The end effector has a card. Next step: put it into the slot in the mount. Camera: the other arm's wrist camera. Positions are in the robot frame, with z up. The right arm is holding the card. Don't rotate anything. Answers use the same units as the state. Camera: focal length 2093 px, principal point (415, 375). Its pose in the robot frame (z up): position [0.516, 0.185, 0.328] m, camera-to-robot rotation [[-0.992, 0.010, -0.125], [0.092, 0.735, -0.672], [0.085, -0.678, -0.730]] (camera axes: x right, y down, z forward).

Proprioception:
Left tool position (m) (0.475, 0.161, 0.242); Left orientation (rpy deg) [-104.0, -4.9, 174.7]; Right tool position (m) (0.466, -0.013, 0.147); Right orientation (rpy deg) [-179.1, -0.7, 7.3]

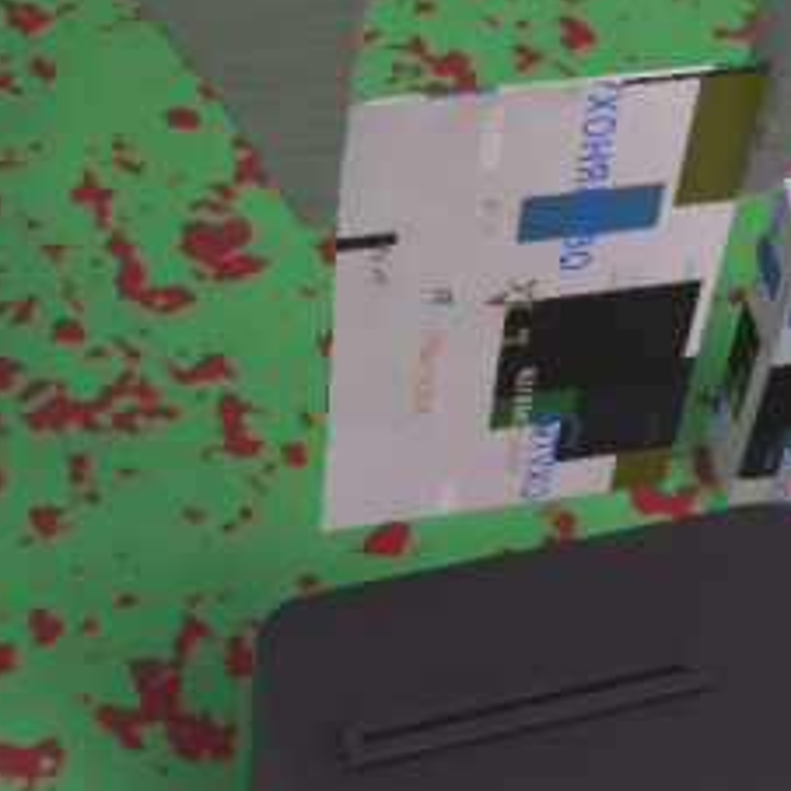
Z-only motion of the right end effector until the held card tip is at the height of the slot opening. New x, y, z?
(0.466, -0.013, 0.117)
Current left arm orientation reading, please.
[-104.0, -4.9, 174.7]
